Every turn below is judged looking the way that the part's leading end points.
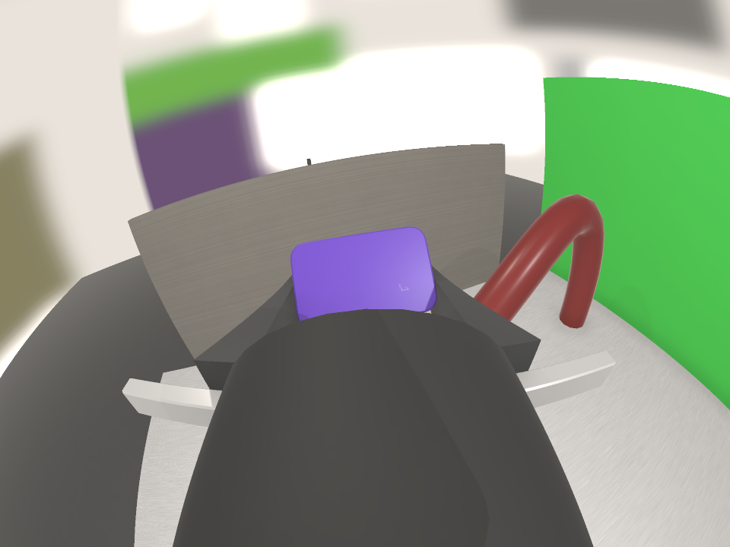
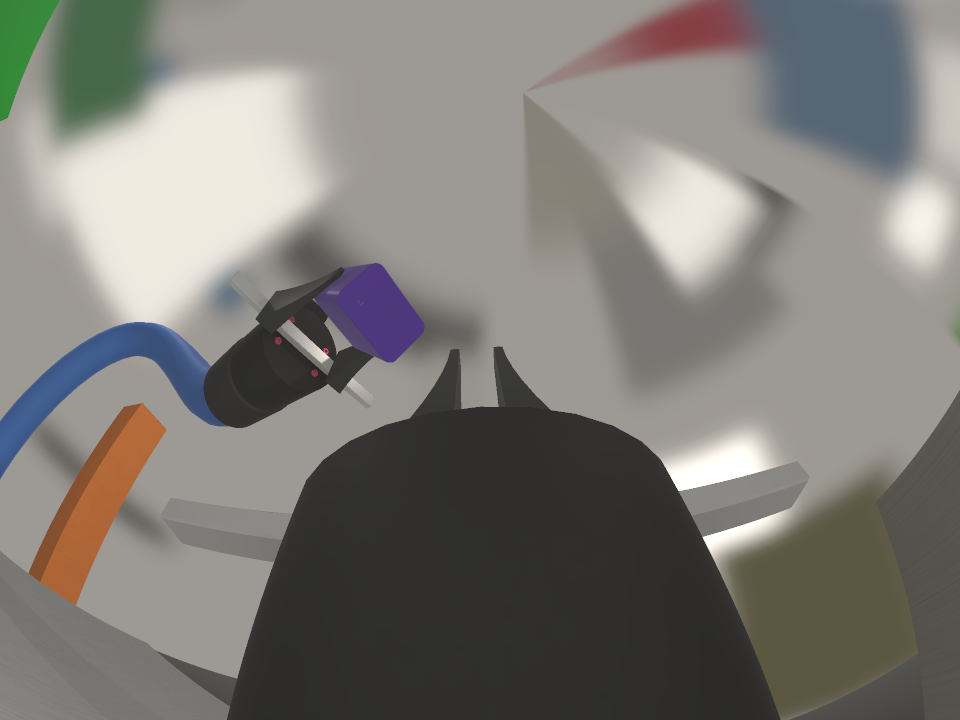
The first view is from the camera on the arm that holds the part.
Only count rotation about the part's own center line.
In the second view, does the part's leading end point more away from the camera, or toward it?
toward
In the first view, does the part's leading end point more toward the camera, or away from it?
away
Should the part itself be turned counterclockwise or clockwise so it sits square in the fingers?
clockwise
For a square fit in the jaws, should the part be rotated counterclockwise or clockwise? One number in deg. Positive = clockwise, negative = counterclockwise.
6
